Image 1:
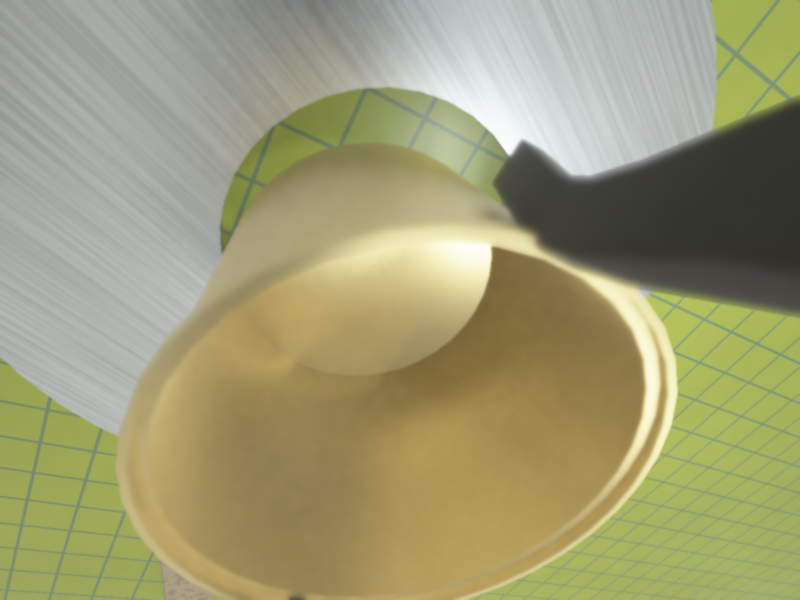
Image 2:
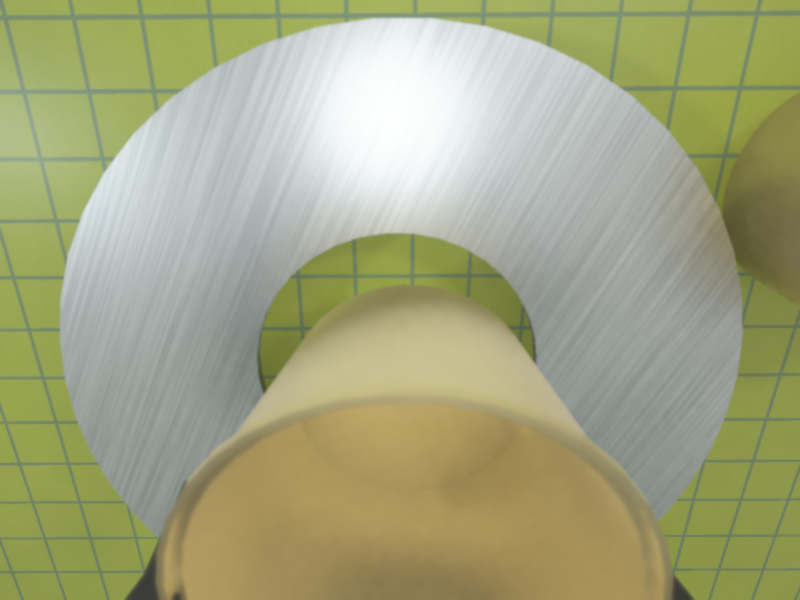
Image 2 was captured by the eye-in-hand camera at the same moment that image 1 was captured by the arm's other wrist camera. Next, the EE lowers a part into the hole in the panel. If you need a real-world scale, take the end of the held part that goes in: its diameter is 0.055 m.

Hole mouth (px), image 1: (379, 249)
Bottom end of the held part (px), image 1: (367, 275)
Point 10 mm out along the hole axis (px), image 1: (385, 272)
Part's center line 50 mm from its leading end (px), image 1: (414, 470)
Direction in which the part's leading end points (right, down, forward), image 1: [-0.16, -0.53, 0.83]
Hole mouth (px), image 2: (396, 369)
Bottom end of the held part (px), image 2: (410, 397)
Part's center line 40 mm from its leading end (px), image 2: (409, 542)
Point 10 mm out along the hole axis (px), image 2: (397, 391)
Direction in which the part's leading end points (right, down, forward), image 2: [0.04, -0.37, 0.93]
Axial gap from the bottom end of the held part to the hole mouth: 8.4 mm
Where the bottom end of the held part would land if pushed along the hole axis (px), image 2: (408, 378)
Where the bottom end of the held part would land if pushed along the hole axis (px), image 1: (363, 255)

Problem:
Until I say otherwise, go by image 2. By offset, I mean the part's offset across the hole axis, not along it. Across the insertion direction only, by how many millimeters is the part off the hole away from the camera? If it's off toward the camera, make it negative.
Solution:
+2.7 mm

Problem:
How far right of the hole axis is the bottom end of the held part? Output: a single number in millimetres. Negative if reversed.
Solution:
+2.9

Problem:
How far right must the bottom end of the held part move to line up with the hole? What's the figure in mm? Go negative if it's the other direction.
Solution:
-2.9

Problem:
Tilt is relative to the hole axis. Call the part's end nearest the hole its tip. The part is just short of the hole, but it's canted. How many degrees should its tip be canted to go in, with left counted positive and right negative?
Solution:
+2°

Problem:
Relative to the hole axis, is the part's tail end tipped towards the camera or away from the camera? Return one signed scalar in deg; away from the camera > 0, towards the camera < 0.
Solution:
+1
